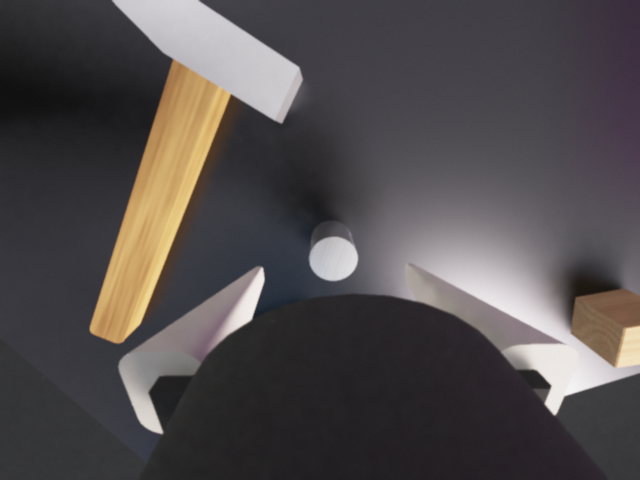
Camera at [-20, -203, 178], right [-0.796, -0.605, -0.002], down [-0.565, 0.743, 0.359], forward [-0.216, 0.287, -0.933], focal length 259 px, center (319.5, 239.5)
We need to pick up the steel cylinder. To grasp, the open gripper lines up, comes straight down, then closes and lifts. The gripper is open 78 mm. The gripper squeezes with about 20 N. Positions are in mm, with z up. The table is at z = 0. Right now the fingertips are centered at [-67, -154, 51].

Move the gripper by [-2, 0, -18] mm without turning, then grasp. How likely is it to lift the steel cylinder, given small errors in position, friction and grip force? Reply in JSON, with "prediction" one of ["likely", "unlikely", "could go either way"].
{"prediction": "could go either way"}
